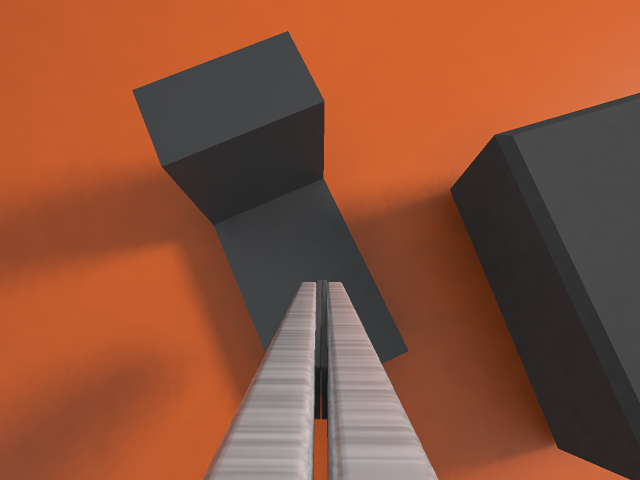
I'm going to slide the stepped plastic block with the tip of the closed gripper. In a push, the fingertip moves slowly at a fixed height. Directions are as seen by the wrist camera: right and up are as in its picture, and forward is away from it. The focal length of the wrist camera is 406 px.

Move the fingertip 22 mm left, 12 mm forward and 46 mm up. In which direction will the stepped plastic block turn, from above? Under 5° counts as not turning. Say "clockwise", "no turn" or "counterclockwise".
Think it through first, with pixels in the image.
The push goes from [321, 303] to [251, 152].
In the image, it goes mostly up.
The center of mass is at [269, 199]. Projected to the push's height, it's at [262, 180].
The push's line passes through the center of mass.
Pushing up, through the center of mass, slides it with almost no turn.
Answer: no turn

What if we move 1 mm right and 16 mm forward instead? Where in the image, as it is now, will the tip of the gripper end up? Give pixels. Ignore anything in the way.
[324, 295]

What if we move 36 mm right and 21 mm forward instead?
[425, 293]

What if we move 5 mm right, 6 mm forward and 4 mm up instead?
[337, 288]
